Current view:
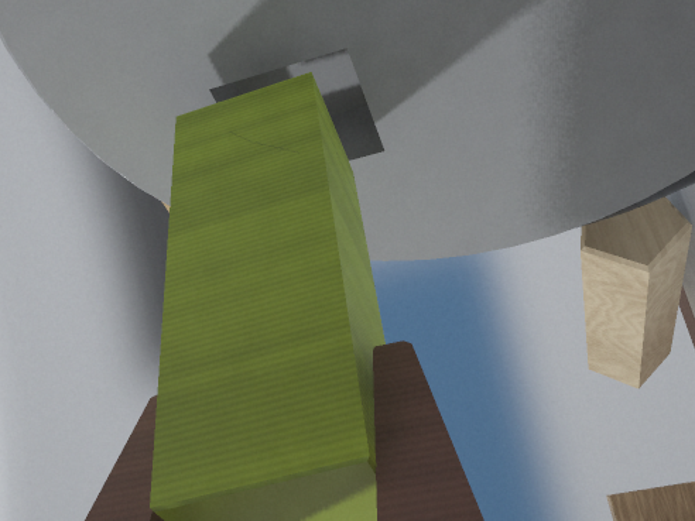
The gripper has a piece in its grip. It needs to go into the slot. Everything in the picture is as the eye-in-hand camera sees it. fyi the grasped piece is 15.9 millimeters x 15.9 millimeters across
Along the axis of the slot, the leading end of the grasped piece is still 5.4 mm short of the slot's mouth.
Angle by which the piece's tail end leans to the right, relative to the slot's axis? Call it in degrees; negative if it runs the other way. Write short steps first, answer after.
Leading end at (268, 144)
30 mm back along its center line: (284, 366)
If it were straight, that would be at (267, 371)
The difference has a component of 17.3 px to the right
At about 11.35 px/mm, that's 17.3 / 11.35 = 1.5 mm
Its tail end leans asin(1.5 / 30) = 3° that way, so its leading end points to the left
=> 3
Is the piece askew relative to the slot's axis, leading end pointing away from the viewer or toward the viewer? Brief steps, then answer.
Leading end at (268, 144)
30 mm back along its center line: (284, 366)
If it were straight, that would be at (267, 371)
The difference has a component of 5.0 px toward the viewer
At about 6.02 px/mm, that's 5.0 / 6.02 = 0.8 mm
Its tail end leans asin(0.8 / 30) = 2° that way, so its leading end points away from the viewer
=> Away
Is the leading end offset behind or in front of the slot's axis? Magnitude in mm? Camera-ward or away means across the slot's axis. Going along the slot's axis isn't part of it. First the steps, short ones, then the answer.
Leading end at (268, 144), slot at (300, 121)
Gap along the axis ≈ 5.4 mm
Pushed straight in, it lands at (268, 114)
Its miss has a component of 7.7 px toward the viewer
Scale that way ≈ 6.27 px/mm
Offset = 7.7 / 6.27 = 1.2 mm
=> In front, 1.2 mm
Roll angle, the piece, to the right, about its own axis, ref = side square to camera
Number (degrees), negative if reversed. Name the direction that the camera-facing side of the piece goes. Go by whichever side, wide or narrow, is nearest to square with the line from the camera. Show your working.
Across its leading end, its midline runs from (205, 164) to (333, 123)
Square to the camera, that would run from (199, 148) to (336, 139)
So it's rolled about 18° to the left
=> -18
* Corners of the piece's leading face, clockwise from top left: (176, 115), (311, 70), (353, 170), (231, 207)
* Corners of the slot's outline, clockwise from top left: (209, 89), (346, 48), (384, 151), (261, 184)
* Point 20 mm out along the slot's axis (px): (305, 246)
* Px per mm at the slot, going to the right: 8.1
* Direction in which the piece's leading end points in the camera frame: [-0.08, -0.69, 0.72]
